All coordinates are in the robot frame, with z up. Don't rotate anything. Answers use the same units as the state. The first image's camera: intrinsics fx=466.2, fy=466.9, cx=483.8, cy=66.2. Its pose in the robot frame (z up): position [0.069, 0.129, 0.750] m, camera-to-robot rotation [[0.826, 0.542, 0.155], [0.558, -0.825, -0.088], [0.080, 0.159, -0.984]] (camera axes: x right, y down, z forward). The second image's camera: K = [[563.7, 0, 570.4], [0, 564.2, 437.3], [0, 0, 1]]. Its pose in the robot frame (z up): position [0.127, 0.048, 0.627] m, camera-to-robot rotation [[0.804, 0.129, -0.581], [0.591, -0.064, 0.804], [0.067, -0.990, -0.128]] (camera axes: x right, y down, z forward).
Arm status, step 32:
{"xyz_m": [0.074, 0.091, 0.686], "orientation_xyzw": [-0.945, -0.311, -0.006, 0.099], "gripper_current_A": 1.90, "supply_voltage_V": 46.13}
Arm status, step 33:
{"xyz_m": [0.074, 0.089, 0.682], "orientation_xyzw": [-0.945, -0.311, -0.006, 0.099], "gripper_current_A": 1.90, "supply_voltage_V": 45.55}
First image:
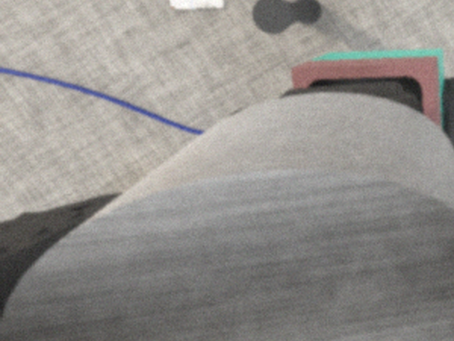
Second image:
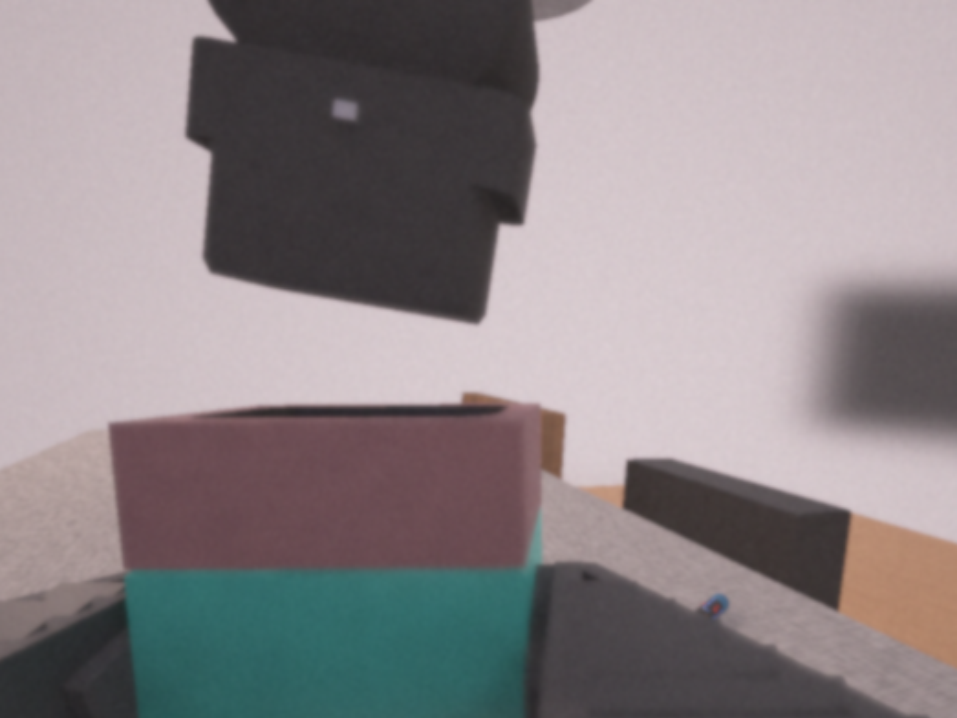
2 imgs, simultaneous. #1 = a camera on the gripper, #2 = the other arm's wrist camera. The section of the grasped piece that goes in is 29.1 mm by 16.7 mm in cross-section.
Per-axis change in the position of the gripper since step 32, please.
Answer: [0.000, -0.002, -0.004]
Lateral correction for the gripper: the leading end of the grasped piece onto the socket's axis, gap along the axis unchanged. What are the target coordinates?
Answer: [0.077, 0.088, 0.682]
